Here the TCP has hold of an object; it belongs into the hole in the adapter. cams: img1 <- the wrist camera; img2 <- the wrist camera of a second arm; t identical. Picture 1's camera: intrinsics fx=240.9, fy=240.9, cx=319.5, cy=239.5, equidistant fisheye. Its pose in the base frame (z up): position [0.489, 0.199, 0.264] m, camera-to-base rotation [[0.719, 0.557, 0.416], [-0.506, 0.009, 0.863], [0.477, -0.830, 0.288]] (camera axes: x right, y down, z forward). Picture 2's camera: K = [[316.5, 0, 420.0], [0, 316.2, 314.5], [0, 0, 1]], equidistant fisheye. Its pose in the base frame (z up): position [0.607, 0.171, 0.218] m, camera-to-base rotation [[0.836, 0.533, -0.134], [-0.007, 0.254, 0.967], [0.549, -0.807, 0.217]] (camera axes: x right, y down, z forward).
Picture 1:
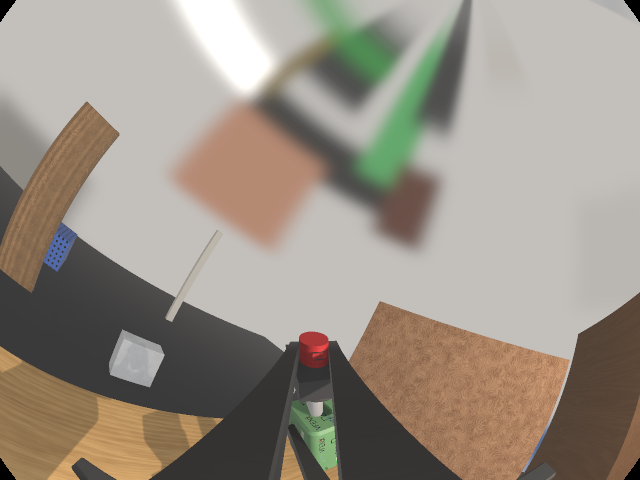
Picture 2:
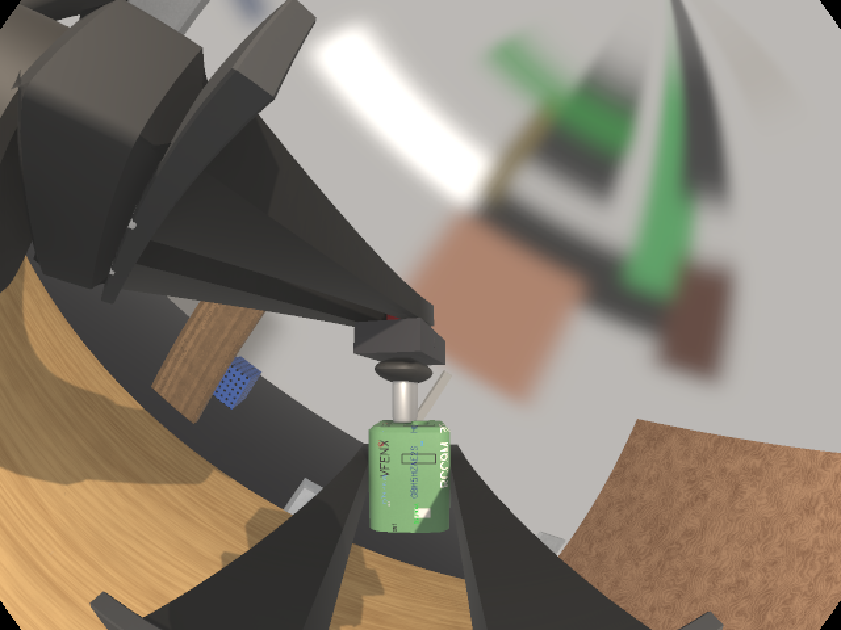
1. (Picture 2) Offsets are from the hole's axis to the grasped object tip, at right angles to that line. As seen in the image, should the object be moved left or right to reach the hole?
Right

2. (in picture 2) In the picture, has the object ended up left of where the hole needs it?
Yes

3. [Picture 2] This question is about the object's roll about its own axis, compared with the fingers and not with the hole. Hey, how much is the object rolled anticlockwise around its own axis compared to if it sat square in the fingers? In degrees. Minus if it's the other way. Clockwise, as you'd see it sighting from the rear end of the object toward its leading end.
15

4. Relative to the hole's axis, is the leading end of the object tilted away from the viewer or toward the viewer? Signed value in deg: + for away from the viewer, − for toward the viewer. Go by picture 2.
0

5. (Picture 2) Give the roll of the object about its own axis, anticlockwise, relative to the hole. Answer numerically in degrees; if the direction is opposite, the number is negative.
-15

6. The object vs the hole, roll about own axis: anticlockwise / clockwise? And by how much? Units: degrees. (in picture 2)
clockwise, 15°
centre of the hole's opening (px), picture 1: (319, 407)
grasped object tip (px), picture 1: (314, 409)
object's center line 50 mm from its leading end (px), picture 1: (313, 347)
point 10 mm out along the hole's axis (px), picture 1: (319, 396)
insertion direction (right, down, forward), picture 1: [0.00, 1.00, -0.01]
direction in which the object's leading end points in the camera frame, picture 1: [0.00, 1.00, -0.02]
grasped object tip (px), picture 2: (405, 420)
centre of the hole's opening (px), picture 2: (416, 422)
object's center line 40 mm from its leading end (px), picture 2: (405, 337)
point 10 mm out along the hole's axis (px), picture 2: (416, 401)
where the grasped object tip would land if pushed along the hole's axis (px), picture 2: (405, 422)
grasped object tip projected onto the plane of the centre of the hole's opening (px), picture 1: (314, 410)

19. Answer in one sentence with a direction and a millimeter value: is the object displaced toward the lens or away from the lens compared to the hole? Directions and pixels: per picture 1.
It is displaced 3.7 mm toward the lens.
